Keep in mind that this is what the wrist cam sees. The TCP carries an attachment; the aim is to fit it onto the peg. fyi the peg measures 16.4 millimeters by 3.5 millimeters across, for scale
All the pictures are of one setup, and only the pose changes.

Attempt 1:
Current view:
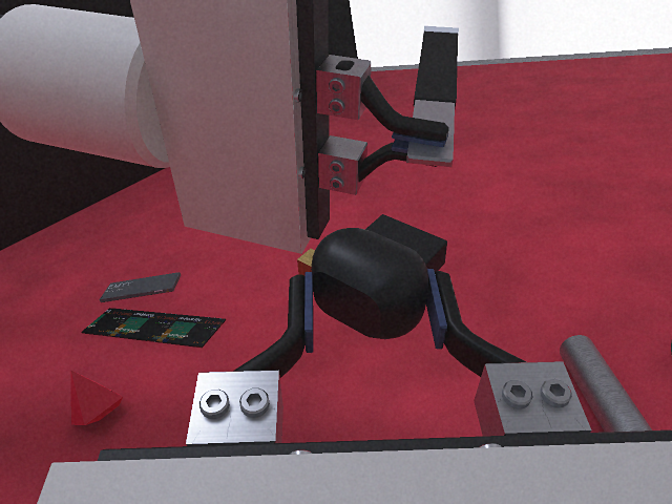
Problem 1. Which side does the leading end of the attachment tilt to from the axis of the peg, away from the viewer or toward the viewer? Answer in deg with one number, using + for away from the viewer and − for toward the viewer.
1
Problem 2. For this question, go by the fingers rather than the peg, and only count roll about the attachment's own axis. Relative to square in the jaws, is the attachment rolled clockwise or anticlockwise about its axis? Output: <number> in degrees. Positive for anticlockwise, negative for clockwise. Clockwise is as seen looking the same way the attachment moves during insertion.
3
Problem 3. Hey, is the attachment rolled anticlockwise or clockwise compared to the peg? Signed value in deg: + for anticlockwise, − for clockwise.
3
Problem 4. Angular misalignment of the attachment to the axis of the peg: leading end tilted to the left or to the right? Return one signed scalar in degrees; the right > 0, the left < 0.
28
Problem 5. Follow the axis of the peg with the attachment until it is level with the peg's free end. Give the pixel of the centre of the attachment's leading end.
[422, 150]

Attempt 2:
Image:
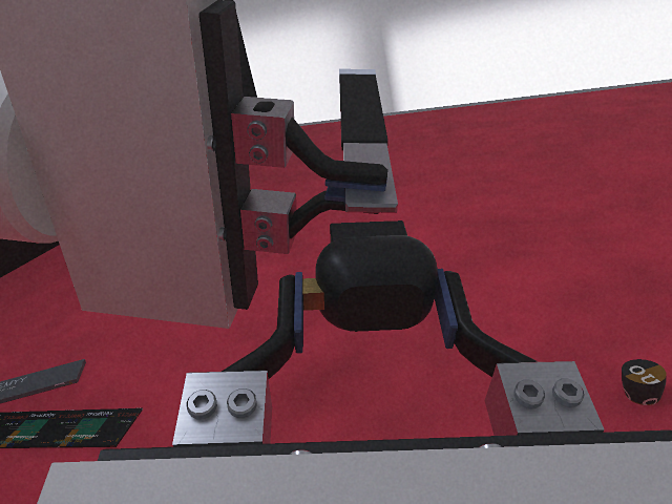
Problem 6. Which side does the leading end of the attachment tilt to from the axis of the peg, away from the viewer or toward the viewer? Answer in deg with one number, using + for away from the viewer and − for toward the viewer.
0
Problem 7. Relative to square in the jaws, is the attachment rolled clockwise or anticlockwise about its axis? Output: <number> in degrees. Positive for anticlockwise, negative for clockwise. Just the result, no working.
0
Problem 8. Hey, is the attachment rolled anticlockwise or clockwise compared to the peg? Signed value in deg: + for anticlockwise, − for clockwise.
1
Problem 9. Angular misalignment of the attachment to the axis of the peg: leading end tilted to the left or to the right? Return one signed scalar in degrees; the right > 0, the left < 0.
-3
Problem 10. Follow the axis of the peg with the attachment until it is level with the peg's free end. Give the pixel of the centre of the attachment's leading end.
[364, 213]
